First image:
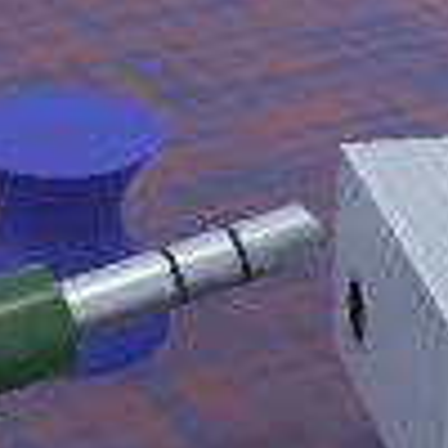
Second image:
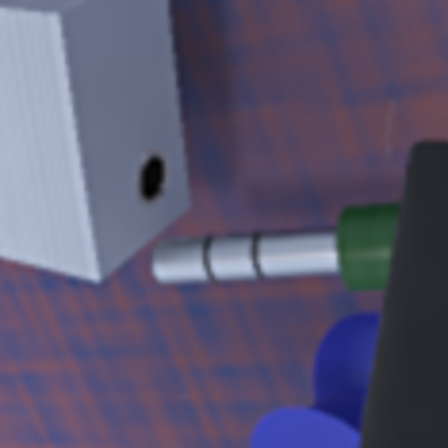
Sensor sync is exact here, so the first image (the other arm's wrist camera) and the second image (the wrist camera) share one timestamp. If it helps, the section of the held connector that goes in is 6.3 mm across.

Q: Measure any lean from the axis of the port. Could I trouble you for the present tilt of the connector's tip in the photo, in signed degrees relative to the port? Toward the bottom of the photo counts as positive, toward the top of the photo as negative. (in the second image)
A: +15°
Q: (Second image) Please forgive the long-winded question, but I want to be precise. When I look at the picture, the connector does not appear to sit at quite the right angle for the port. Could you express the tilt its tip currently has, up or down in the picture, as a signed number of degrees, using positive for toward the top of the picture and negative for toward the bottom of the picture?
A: -15°
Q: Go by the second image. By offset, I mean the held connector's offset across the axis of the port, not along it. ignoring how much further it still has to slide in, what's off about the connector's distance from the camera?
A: it's too far
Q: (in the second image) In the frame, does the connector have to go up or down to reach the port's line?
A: It has to go up in the frame.
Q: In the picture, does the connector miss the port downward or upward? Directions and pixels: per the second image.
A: It misses downward in the picture.
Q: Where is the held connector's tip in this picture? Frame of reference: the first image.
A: (313, 228)
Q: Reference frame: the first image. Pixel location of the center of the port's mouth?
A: (356, 310)
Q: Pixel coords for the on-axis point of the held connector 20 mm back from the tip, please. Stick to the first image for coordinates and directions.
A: (143, 286)
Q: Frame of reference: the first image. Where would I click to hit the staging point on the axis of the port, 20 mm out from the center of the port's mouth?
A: (168, 324)
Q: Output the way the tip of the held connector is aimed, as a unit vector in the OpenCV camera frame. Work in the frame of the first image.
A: [0.93, -0.26, 0.27]
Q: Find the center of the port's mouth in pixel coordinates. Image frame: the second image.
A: (152, 177)
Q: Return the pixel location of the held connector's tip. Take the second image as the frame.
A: (158, 262)
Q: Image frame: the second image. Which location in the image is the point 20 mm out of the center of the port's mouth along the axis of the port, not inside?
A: (273, 201)
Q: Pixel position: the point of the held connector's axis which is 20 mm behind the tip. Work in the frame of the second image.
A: (284, 253)
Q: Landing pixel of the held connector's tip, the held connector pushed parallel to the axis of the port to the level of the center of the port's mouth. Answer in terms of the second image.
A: (147, 259)
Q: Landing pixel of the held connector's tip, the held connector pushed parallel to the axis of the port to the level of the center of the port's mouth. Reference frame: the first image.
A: (329, 227)
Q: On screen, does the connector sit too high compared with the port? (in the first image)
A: Yes
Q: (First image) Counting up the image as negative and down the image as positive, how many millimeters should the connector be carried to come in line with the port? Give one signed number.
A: +8.8 mm
